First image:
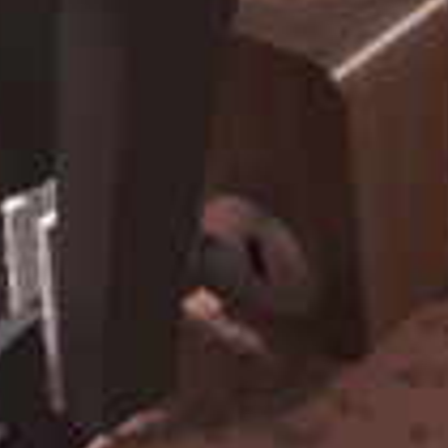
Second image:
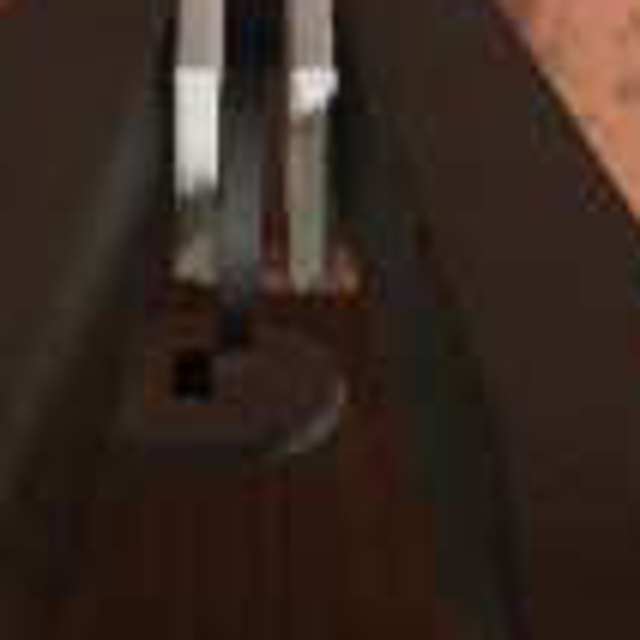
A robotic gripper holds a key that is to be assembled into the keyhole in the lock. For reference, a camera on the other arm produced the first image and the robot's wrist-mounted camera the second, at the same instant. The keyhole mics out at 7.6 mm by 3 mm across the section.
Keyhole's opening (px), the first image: [256, 257]
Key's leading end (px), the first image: [231, 244]
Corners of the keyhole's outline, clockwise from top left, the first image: [245, 233], [261, 240], [267, 280], [252, 273]
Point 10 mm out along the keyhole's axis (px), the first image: [211, 295]
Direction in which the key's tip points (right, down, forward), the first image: [0.63, -0.58, 0.52]
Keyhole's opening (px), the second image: [194, 374]
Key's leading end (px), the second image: [232, 367]
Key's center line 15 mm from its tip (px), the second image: [242, 177]
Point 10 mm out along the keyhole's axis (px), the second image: [192, 253]
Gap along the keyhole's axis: 1.9 mm
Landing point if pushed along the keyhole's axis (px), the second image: [232, 390]
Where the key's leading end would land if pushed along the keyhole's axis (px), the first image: [240, 237]

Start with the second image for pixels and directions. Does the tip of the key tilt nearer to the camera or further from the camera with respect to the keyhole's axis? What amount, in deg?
1 degree nearer

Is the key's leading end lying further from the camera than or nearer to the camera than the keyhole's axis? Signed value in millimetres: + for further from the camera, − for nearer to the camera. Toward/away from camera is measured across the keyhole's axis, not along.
-2.6

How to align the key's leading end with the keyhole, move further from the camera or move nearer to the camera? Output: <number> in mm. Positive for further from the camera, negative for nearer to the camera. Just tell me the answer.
2.6
